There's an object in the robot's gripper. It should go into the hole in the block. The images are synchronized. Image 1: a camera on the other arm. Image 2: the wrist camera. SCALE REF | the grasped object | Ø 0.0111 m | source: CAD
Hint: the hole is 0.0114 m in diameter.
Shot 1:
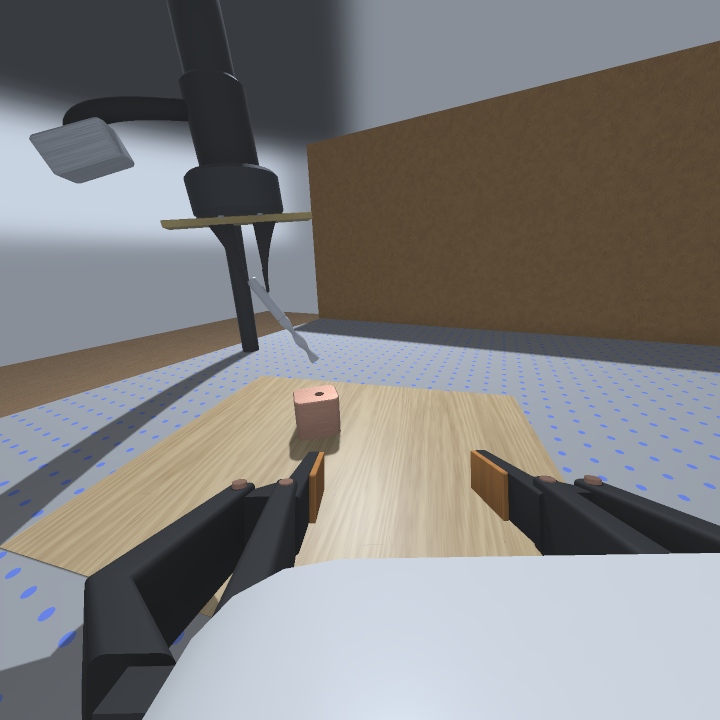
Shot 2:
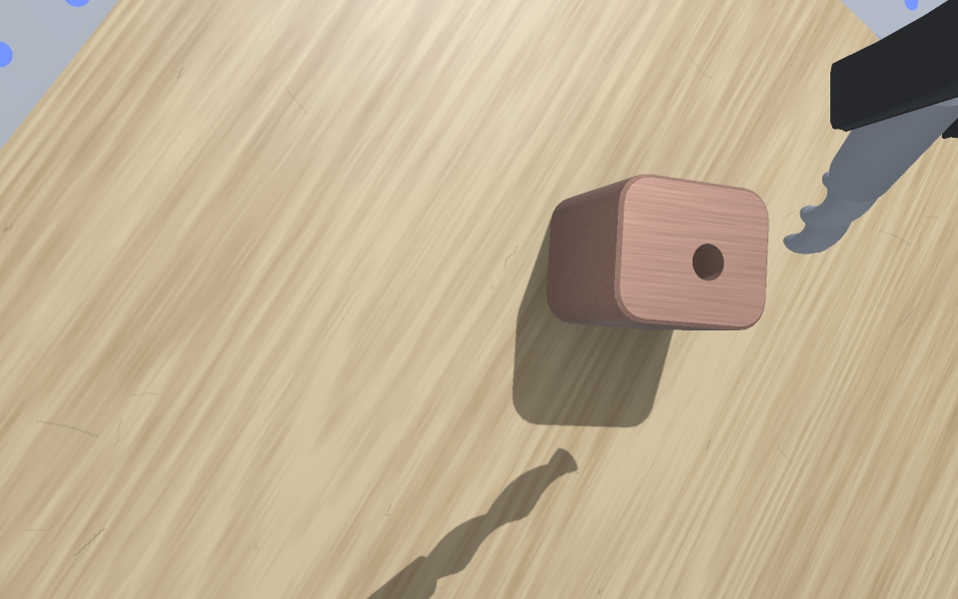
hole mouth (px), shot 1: (319, 393)
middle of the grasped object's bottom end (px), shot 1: (315, 360)
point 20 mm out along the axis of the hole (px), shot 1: (318, 378)
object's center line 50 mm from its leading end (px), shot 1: (288, 326)
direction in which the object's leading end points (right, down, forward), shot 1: [0.55, 0.76, 0.33]
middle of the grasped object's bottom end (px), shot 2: (805, 243)
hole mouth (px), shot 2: (708, 262)
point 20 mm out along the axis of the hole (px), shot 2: (750, 257)
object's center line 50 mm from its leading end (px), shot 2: (846, 191)
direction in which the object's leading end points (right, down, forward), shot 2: [0.21, 0.14, 0.97]
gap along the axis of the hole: 43 mm
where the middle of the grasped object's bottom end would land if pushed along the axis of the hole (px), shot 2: (706, 256)
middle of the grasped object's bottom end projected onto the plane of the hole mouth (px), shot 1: (318, 393)
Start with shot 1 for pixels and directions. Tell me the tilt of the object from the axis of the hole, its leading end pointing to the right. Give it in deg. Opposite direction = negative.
+33
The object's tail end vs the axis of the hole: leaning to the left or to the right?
left
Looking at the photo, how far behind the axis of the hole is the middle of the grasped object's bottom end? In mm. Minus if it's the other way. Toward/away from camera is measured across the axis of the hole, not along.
+2
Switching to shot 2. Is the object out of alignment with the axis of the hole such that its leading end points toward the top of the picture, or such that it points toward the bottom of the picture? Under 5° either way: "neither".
down
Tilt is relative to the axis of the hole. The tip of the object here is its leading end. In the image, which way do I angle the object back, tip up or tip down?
Tip up
